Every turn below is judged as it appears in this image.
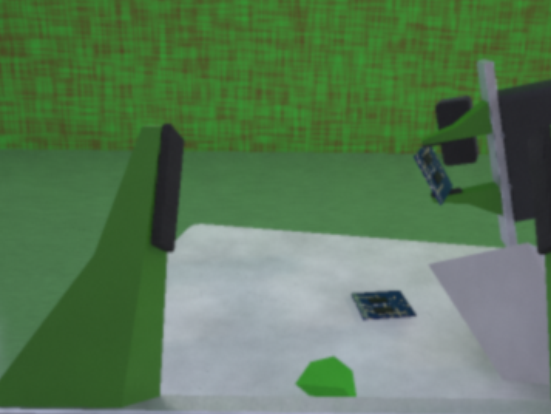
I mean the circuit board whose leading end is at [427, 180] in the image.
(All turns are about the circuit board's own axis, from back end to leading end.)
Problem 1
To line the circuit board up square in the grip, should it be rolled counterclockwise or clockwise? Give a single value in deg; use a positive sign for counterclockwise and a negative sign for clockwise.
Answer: -19
